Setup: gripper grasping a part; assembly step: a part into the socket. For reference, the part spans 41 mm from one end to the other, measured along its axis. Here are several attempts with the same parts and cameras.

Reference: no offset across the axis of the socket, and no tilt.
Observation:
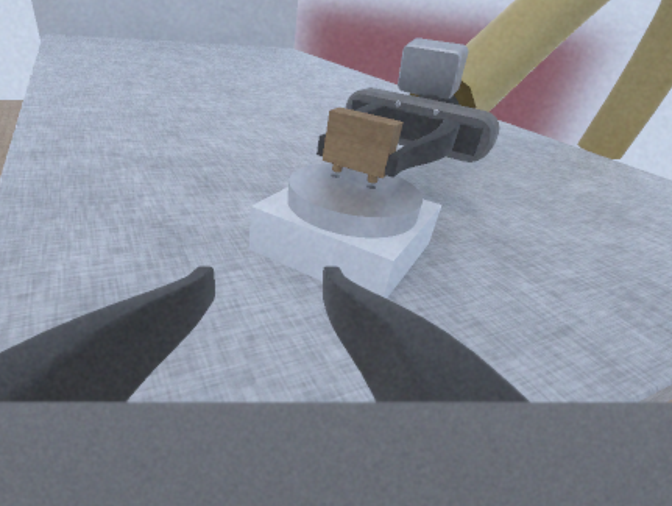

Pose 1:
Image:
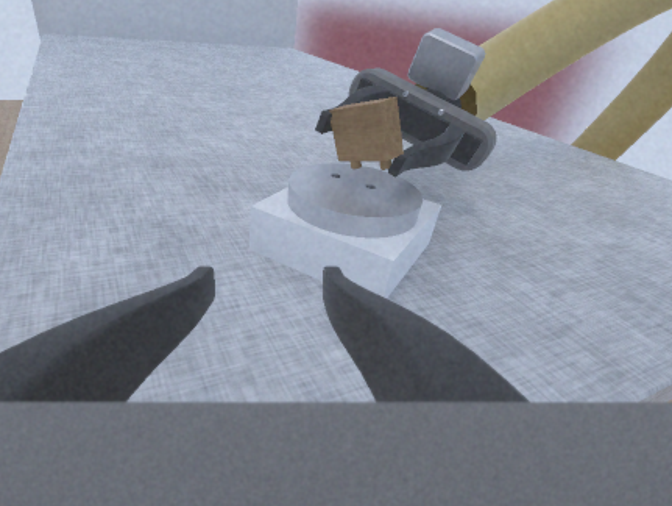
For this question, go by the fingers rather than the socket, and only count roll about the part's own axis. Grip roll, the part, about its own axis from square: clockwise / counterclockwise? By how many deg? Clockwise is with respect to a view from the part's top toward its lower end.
clockwise, 19 degrees

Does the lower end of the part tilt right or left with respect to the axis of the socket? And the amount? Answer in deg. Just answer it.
right, 21 degrees

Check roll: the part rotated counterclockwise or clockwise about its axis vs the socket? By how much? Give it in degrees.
clockwise, 21 degrees

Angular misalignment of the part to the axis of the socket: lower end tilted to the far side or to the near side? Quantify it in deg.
near side, 5 degrees
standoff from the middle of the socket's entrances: 14 mm

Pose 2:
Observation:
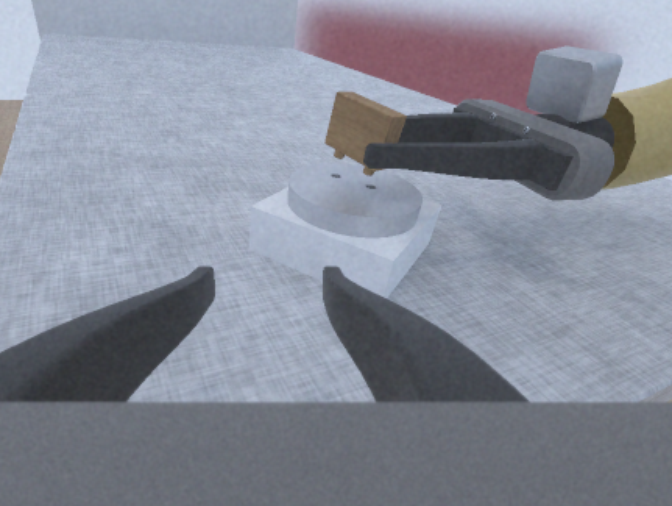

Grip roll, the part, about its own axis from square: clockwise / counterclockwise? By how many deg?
counterclockwise, 26 degrees

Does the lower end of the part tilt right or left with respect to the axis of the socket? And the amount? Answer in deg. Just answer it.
left, 5 degrees

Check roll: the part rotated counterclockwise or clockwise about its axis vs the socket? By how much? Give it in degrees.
clockwise, 16 degrees

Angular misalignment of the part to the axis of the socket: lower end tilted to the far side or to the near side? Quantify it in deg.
far side, 2 degrees
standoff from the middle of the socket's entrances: 13 mm

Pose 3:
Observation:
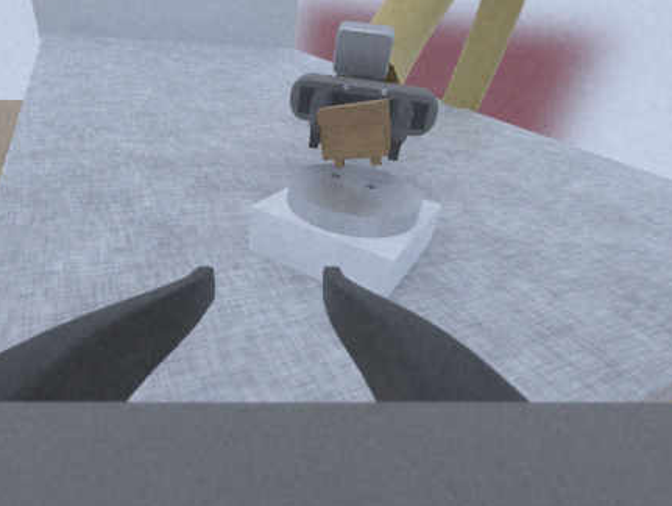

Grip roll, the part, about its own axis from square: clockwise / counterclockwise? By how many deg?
clockwise, 21 degrees

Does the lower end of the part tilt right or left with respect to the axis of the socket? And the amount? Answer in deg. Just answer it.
right, 17 degrees

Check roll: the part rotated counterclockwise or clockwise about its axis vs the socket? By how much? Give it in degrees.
counterclockwise, 2 degrees

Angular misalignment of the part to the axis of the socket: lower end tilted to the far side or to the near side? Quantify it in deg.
near side, 5 degrees
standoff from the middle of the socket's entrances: 9 mm

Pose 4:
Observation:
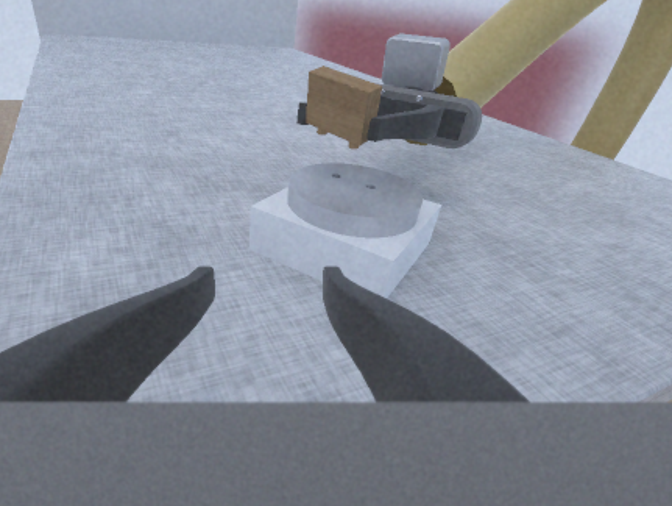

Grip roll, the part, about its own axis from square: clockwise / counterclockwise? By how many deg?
clockwise, 9 degrees

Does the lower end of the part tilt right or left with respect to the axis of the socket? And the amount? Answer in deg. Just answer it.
right, 2 degrees

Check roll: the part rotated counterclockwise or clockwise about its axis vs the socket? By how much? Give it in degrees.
clockwise, 9 degrees

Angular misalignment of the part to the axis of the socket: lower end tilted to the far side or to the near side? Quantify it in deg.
far side, 12 degrees
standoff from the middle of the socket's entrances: 25 mm

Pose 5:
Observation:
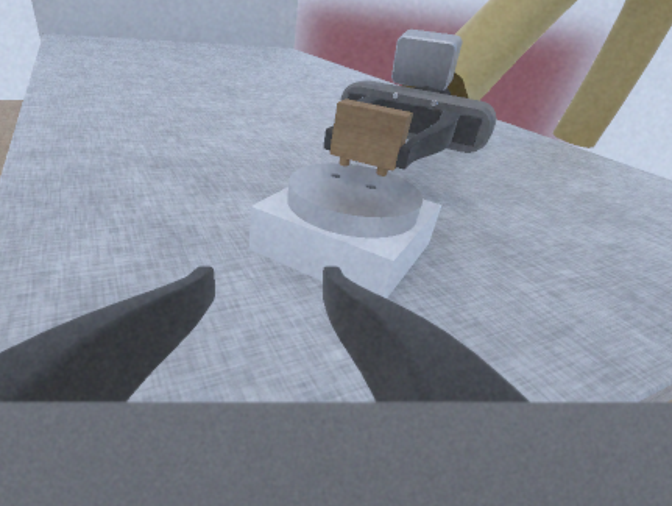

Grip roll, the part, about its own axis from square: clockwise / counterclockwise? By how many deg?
0 degrees

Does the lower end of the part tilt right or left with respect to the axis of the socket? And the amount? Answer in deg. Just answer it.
0 degrees

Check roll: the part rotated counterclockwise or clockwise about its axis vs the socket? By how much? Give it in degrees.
counterclockwise, 4 degrees

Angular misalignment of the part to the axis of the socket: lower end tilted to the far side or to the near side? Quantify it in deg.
0 degrees
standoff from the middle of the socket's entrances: 10 mm

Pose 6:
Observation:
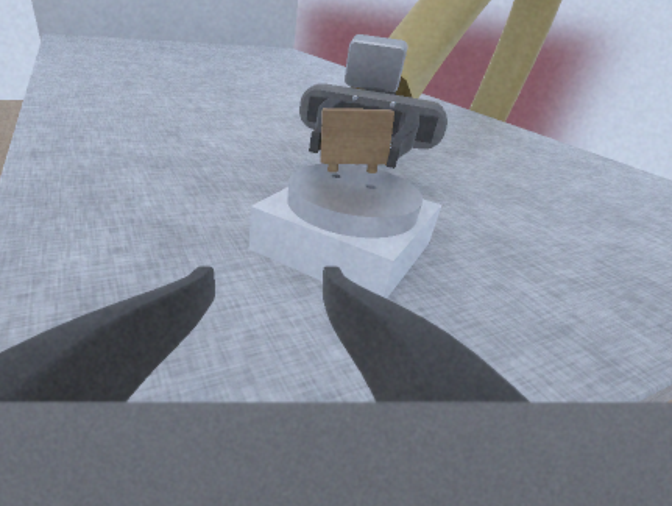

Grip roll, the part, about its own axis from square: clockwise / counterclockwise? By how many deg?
counterclockwise, 12 degrees

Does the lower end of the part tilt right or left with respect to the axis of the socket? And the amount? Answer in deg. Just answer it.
right, 6 degrees

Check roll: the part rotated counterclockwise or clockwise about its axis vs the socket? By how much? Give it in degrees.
counterclockwise, 30 degrees

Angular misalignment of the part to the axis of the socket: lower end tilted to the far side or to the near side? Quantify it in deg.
near side, 7 degrees
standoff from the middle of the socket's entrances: 6 mm

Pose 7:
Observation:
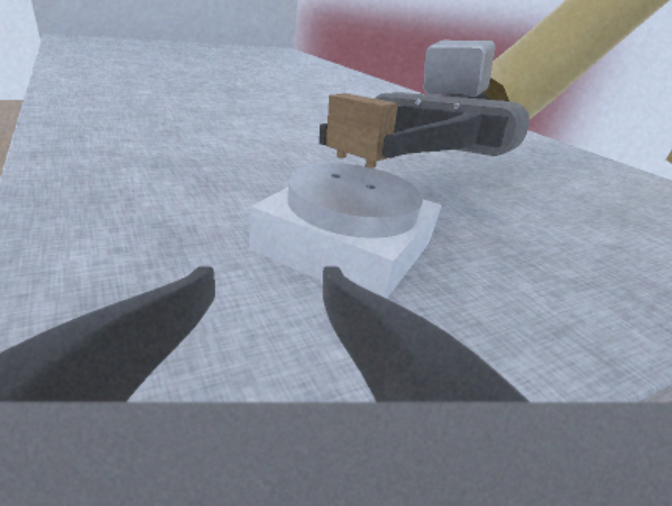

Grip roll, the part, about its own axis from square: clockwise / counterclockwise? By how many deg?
clockwise, 8 degrees

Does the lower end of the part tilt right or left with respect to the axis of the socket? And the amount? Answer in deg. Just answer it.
right, 5 degrees

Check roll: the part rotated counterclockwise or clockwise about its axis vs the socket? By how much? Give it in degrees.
clockwise, 18 degrees

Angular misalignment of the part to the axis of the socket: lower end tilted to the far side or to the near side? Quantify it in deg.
near side, 1 degree
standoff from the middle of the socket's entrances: 13 mm
